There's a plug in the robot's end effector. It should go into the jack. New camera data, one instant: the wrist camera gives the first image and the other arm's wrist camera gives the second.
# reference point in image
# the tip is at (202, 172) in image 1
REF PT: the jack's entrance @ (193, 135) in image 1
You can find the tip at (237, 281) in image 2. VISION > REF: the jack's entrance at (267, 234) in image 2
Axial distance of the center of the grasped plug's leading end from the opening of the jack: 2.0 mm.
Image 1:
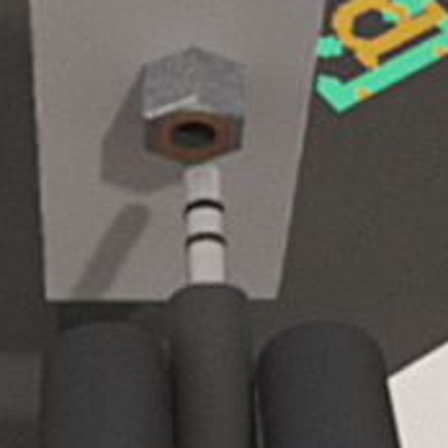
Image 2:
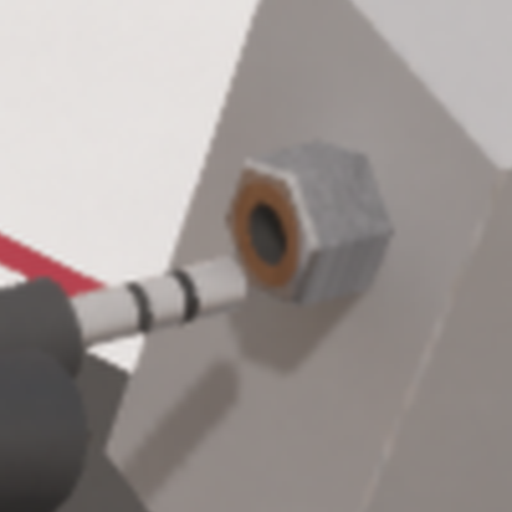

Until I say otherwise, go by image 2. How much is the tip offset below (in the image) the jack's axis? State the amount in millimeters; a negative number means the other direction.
2.5
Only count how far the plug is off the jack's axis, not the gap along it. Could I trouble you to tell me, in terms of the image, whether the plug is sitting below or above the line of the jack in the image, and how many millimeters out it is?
Below, 2.5 mm
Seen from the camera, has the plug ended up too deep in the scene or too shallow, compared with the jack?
Too deep
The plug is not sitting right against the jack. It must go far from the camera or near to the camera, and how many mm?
Near to the camera, by 1.7 mm.
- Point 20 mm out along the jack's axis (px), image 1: (201, 326)
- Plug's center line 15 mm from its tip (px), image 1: (208, 313)
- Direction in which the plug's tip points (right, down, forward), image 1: [0.01, -0.84, 0.55]
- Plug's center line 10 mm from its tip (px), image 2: (106, 315)
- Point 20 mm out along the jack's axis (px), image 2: (0, 302)
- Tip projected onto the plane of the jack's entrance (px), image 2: (263, 275)
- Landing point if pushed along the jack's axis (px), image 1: (201, 154)
